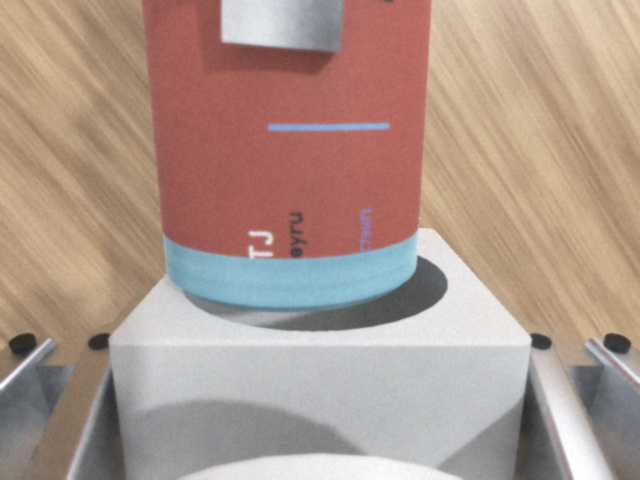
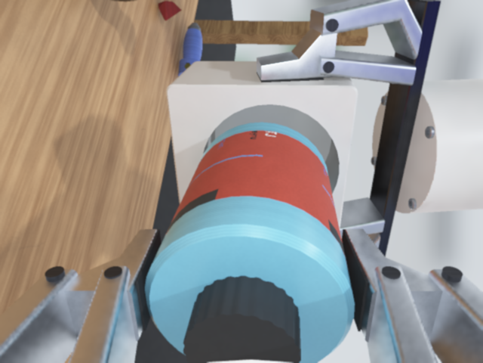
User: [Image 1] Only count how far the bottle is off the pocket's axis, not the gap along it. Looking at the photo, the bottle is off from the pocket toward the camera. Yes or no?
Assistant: No
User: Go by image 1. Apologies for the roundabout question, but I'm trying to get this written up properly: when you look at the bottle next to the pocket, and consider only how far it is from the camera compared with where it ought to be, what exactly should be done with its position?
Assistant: Move it closer to the camera
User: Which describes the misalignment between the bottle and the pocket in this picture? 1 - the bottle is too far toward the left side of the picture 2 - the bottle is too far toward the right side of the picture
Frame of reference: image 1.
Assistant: 1
